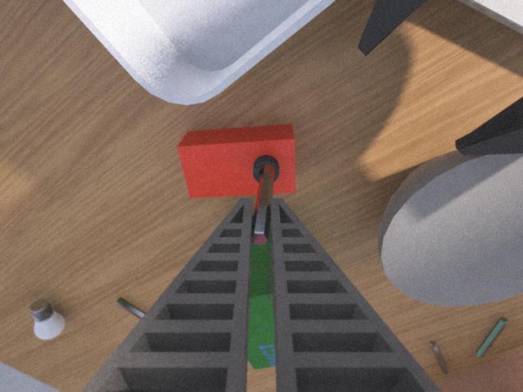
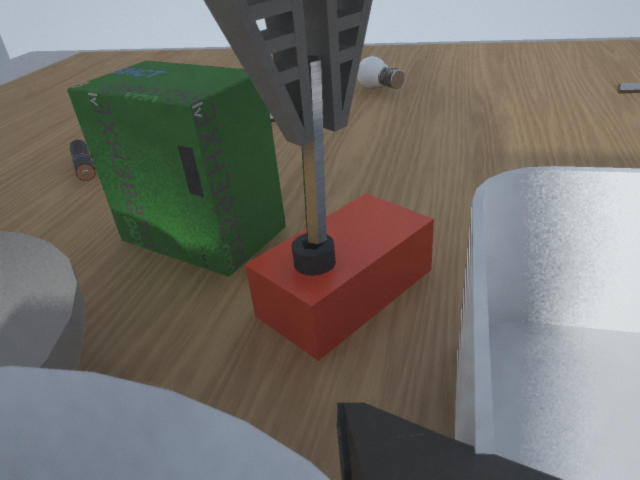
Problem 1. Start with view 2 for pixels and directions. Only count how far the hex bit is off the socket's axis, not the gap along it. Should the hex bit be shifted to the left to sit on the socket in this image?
Yes
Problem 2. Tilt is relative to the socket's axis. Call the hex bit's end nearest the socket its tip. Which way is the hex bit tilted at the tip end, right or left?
Left
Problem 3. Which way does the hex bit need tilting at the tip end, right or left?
Right
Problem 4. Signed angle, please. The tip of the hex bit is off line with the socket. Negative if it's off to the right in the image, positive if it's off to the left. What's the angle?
2.7°
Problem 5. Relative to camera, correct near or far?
Far
